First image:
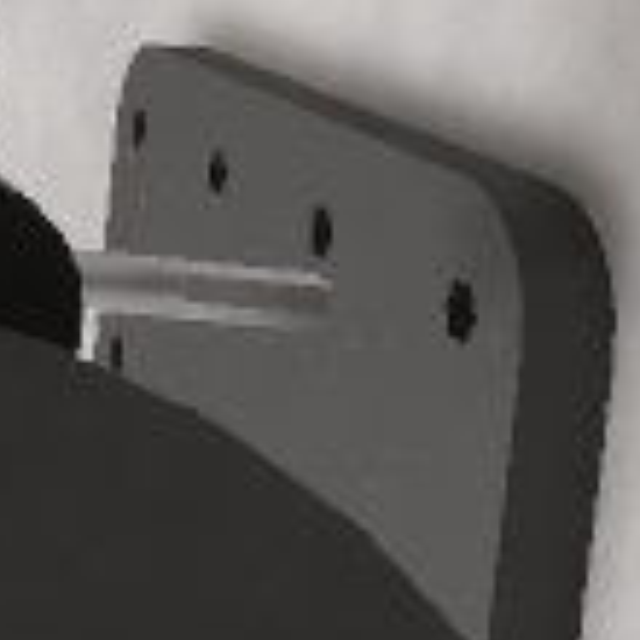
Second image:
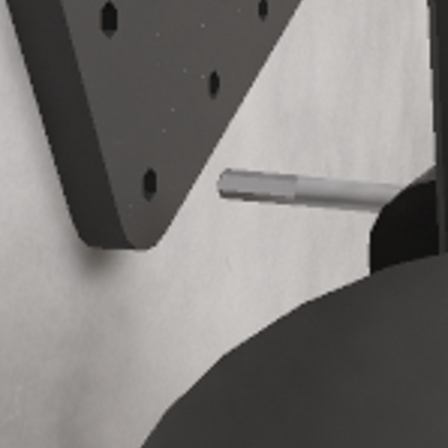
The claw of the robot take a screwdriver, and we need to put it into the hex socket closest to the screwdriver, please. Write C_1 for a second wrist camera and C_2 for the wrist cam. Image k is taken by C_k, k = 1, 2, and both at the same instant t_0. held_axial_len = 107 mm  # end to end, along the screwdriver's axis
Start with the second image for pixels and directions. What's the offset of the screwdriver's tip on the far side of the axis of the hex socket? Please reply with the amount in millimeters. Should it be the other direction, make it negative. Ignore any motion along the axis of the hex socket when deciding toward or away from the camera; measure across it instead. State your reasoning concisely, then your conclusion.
The second image: tip at (222, 183), hex socket at (149, 185)
The first image: tip at (320, 303), hex socket at (460, 311)
Let g be the gap along the axis, d the offset away from the second image's camera, and s the offset downward in the second image
s ≈ -0.6 mm
In the second image it looks 8.7 mm out along the axis: 0.92 g + 0.4 d = 8.7
In the first image it looks 0.0 mm across the axis (down is positive): -0.78 d - 0.63 s = 0.0
Solving: g = 9.2 mm, d = 0.5 mm
Final answer: 0.5
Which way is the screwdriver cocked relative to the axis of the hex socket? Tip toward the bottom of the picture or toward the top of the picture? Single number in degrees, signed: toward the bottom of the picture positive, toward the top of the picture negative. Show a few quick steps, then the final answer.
Tip at (222, 183)
10 mm back along its center line: (299, 190)
If it were straight, that would be at (299, 187)
The difference has a component of 3.7 px toward the bottom of the picture
At about 7.81 px/mm, that's 3.7 / 7.81 = 0.5 mm
Its back end leans asin(0.5 / 10) = 3° that way, so its tip points toward the top of the picture
Final answer: -3
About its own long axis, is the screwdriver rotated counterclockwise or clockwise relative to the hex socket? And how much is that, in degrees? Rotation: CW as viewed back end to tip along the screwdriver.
Unclear from this view: somewhere between 36° clockwise and 8° clockwise. I'd look again from closer, or from another side.
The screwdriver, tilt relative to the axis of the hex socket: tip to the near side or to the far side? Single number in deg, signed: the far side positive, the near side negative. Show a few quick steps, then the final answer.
Tip at (222, 183)
10 mm back along its center line: (299, 190)
If it were straight, that would be at (299, 187)
The difference has a component of 0.3 px to the far side
At about 2.22 px/mm, that's 0.3 / 2.22 = 0.1 mm
Its back end leans asin(0.1 / 10) = 1° that way, so its tip points to the near side
Final answer: -1
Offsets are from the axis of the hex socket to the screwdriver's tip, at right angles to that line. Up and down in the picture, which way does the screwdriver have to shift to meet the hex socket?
Down
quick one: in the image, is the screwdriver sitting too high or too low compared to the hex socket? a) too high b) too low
a
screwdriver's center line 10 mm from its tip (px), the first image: (176, 288)
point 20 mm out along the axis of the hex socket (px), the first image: (166, 293)
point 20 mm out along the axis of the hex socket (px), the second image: (303, 192)
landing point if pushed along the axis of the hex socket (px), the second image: (151, 180)
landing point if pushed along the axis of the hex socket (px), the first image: (454, 311)
